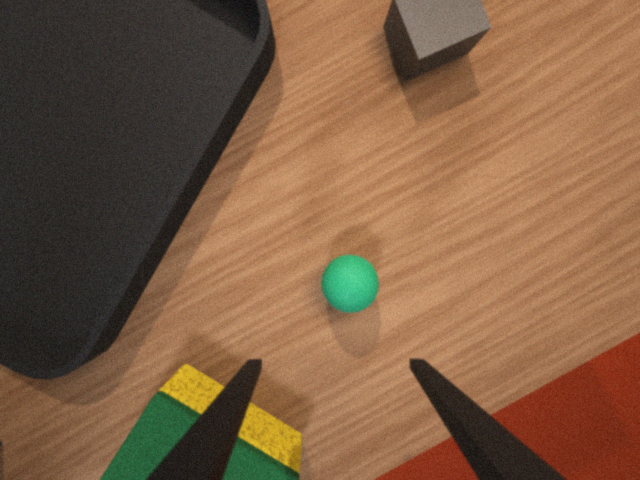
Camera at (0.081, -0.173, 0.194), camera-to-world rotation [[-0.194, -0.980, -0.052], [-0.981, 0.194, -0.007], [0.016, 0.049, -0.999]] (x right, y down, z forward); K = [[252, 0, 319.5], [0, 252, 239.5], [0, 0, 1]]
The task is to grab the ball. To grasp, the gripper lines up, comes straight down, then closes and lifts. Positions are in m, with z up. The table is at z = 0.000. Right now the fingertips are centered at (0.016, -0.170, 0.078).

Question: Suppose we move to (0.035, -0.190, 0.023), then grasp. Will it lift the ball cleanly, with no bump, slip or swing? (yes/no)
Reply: yes
